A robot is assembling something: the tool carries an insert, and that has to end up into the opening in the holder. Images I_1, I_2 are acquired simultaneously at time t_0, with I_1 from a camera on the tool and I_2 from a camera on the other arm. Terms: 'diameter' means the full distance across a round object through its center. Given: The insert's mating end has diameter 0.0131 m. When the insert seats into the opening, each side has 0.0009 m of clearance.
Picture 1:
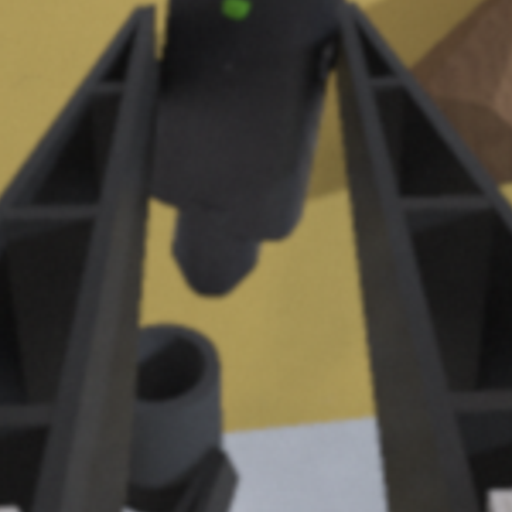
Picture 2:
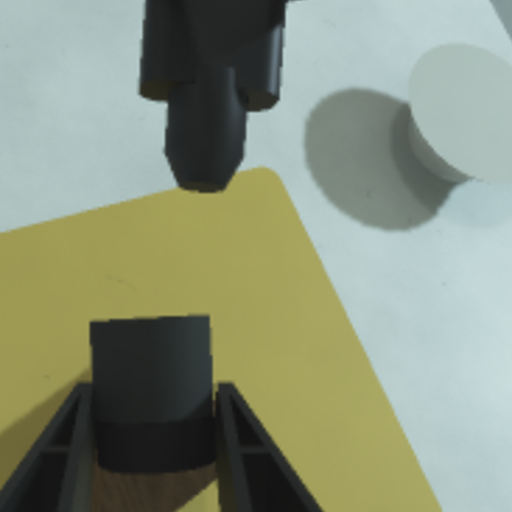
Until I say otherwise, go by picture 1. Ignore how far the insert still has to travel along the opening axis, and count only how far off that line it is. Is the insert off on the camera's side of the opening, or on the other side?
the camera's side

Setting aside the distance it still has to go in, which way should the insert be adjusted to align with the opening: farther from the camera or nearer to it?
Farther

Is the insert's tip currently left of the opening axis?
no

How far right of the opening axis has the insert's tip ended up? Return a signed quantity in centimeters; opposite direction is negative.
0.86

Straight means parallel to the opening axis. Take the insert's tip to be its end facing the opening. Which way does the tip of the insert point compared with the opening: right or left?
Left

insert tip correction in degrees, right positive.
9
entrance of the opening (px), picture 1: (159, 366)
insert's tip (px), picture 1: (210, 281)
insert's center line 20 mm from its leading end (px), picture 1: (228, 171)
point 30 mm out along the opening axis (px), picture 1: (149, 216)
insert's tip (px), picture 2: (201, 187)
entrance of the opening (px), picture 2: (149, 318)
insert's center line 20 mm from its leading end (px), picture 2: (210, 65)
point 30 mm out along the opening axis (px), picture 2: (139, 131)
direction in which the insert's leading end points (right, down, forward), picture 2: [-0.07, 1.00, -0.01]
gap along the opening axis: 2.07 cm
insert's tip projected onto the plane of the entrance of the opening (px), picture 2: (207, 314)
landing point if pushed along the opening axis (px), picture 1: (214, 383)
